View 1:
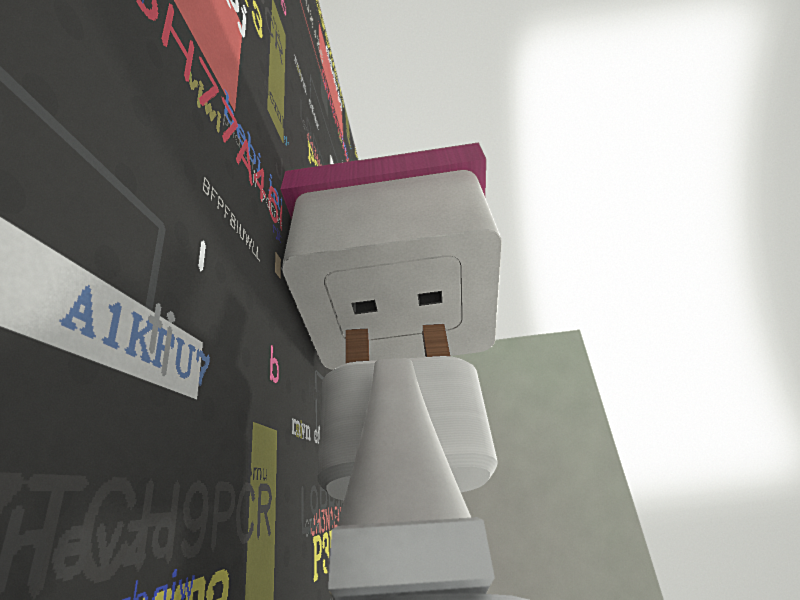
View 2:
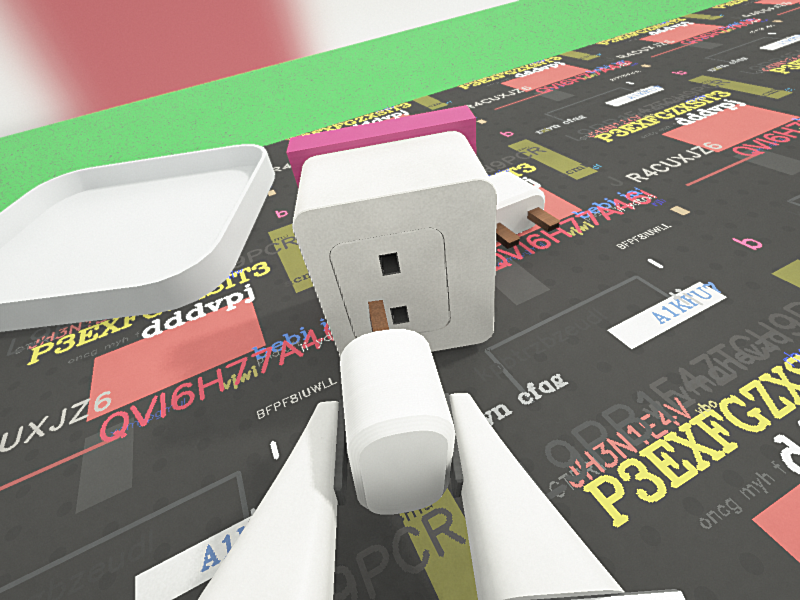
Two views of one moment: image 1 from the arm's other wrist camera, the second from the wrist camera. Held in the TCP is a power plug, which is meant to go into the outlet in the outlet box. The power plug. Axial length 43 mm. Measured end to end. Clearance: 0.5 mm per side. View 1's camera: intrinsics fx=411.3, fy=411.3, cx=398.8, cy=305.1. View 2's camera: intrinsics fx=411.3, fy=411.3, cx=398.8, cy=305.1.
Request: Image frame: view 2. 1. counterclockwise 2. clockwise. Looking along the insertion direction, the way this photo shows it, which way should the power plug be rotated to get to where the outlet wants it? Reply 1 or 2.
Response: 1
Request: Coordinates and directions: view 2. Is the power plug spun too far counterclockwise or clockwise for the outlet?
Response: Clockwise
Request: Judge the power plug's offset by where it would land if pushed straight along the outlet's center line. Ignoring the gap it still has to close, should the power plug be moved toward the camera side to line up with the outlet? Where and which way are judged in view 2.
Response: Yes
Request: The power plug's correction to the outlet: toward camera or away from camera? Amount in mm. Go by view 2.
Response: Toward camera, 1.3 mm.
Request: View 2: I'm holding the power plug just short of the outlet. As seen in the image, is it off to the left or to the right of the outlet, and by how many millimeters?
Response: To the left, 6.7 mm
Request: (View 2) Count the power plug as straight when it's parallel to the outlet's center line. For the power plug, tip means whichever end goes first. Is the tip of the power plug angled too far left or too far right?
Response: Too far left
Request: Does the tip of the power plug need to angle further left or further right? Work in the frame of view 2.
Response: Further right
